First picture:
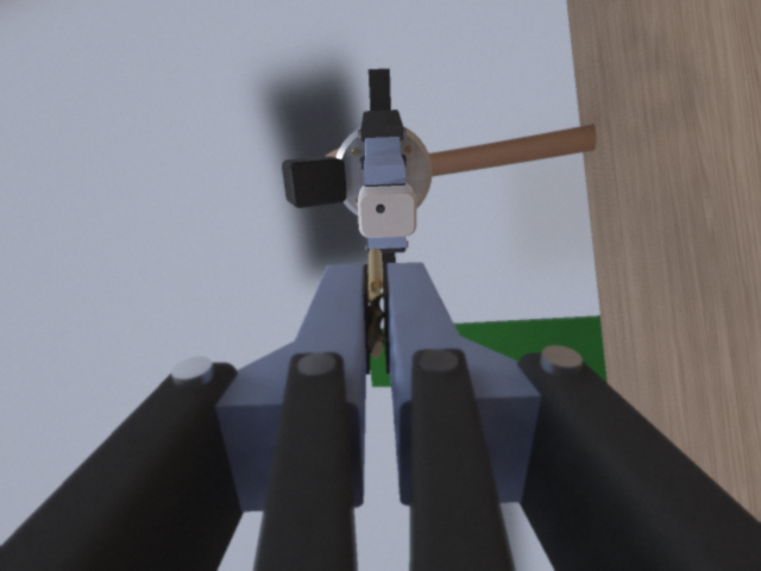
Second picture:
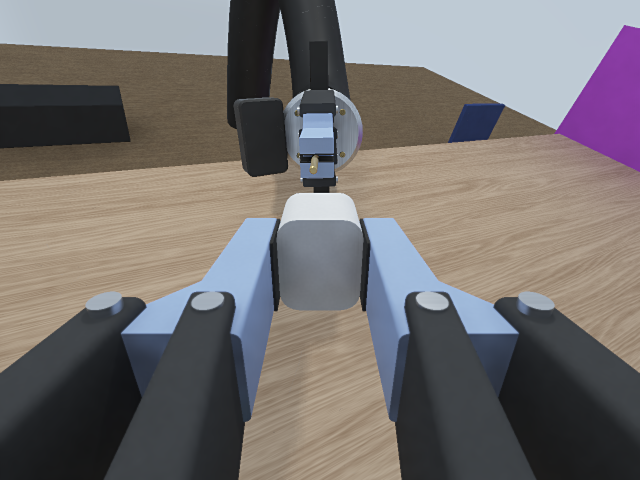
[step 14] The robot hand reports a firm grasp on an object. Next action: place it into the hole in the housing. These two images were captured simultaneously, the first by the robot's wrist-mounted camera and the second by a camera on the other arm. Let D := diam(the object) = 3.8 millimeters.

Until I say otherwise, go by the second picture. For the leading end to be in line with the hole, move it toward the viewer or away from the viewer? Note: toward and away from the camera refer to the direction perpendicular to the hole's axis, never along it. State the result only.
Away
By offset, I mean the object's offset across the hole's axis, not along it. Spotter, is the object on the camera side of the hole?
Yes
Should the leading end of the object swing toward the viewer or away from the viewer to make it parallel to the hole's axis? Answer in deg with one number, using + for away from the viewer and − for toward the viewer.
+1
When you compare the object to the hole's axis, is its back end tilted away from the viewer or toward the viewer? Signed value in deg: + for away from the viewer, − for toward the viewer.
+1
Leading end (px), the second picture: x=313, y=170
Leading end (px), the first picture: x=375, y=253
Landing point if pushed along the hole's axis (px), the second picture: x=309, y=216
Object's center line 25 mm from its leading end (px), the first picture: x=376, y=289
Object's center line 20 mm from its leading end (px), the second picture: x=314, y=161
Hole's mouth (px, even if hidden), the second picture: x=310, y=222
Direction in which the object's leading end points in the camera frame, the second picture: [-0.02, 0.41, -0.91]
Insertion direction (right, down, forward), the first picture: [-0.01, -0.40, 0.92]
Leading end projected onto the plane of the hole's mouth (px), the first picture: x=376, y=208
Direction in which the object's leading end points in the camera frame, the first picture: [-0.02, -0.42, 0.91]
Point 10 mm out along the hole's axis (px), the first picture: x=380, y=214
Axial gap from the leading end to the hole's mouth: 59 mm
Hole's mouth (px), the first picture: x=380, y=208
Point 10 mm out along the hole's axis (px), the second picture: x=310, y=211
